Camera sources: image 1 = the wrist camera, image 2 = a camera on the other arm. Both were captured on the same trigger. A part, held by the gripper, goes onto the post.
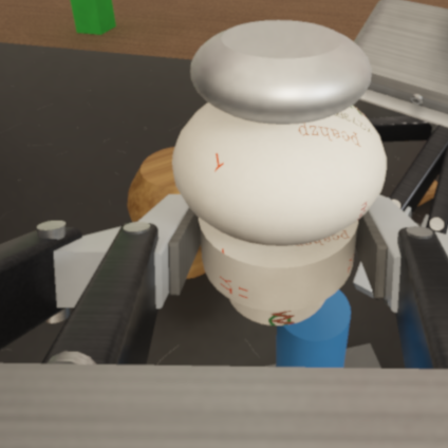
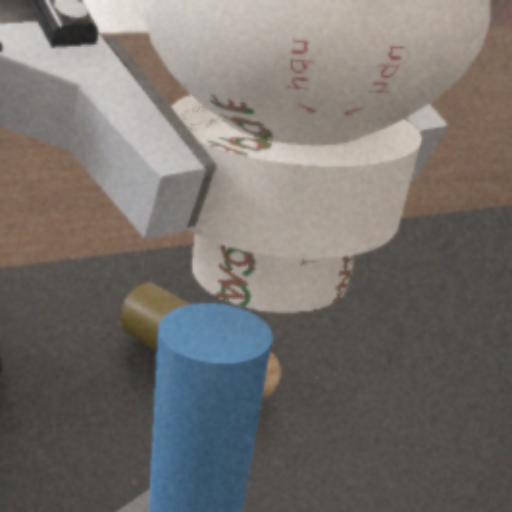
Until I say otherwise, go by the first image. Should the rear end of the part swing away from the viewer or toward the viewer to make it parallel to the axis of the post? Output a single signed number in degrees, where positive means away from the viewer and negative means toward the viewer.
0
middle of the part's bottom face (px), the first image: (277, 282)
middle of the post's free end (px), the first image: (313, 308)
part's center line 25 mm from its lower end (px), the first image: (278, 203)
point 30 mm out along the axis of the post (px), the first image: (320, 218)
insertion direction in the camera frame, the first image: [-0.02, 0.87, 0.48]
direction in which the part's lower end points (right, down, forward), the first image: [-0.02, 0.87, 0.48]
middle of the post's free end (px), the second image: (215, 331)
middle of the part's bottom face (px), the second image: (269, 274)
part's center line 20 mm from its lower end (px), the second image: (289, 149)
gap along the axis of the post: 8.6 mm
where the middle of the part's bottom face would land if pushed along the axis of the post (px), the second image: (262, 320)
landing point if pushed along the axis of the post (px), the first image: (277, 305)
